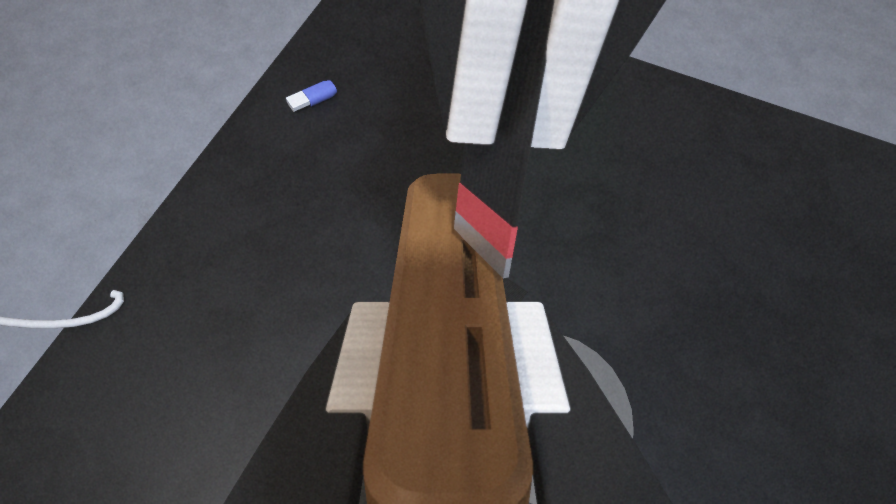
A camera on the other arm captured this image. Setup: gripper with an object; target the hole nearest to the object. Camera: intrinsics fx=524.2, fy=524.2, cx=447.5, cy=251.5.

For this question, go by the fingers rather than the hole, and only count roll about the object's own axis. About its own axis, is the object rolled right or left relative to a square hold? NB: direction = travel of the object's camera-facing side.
right
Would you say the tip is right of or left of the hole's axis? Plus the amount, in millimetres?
1.6 mm right
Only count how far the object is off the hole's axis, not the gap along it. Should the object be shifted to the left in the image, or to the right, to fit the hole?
It should be shifted to the left.
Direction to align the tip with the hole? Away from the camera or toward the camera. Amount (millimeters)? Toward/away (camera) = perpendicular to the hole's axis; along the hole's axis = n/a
1.1 mm toward
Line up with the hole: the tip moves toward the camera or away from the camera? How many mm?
1.1 mm toward
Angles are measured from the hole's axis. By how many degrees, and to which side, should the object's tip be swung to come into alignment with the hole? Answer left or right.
5 degrees, right
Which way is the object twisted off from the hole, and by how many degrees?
Counterclockwise, 26°
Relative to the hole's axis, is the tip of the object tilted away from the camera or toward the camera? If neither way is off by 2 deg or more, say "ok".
ok
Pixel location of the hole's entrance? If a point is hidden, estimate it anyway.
[470, 265]
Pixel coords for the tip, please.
[479, 251]
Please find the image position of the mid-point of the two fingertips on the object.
[503, 130]
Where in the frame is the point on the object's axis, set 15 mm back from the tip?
[489, 177]
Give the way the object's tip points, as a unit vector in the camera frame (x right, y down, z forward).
[-0.10, 0.86, 0.49]
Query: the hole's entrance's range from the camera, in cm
10.0 cm
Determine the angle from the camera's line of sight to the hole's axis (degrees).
58
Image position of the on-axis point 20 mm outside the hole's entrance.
[472, 166]
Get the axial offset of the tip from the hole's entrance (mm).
2.5
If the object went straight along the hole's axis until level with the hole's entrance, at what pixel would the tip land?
[478, 262]
